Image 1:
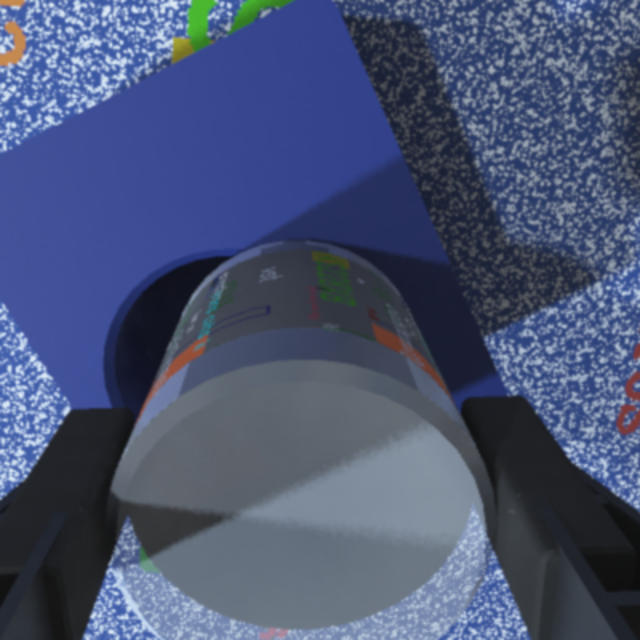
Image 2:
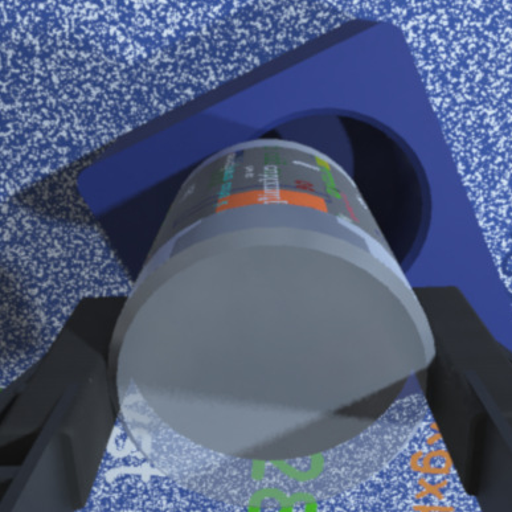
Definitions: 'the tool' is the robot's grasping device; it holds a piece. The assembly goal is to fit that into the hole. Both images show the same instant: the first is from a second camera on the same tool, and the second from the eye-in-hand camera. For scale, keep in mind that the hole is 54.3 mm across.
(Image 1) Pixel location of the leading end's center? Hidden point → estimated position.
x=296, y=353

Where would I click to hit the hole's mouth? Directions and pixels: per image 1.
x=232, y=373

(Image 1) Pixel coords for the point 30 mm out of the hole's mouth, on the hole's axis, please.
x=219, y=444

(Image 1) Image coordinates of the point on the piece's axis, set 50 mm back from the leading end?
x=300, y=489

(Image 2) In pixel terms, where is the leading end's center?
x=268, y=234

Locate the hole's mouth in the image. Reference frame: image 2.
x=323, y=216

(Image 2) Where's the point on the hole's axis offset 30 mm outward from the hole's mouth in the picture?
x=337, y=267

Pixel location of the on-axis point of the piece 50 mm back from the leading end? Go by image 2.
x=271, y=340

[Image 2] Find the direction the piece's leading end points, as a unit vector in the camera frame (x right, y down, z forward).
[-0.02, -0.30, 0.95]

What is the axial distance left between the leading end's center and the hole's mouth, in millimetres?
0.4 mm

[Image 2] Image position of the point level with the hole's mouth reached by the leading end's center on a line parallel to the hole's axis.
x=268, y=234

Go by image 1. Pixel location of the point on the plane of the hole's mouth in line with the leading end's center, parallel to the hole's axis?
x=296, y=352

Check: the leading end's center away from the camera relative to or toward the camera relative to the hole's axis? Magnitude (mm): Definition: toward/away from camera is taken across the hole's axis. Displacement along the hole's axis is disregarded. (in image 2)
away, 2.8 mm

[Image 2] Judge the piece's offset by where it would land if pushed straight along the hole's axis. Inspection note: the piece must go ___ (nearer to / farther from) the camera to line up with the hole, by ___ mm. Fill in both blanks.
Nearer to, 2.8 mm
